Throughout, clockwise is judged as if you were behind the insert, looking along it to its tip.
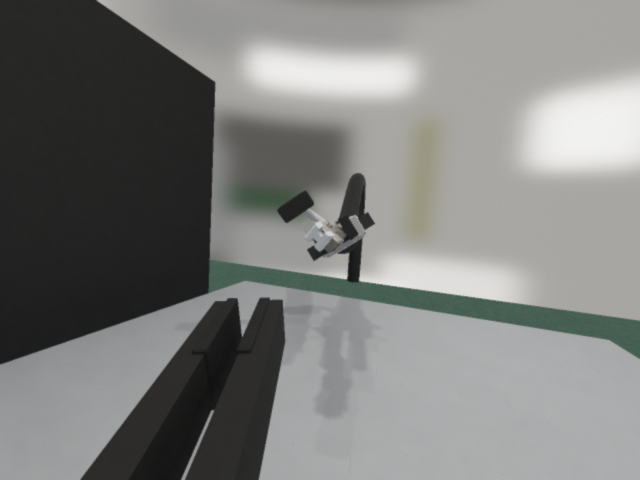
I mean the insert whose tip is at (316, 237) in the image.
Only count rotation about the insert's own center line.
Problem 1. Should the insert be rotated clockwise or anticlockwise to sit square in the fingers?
anticlockwise
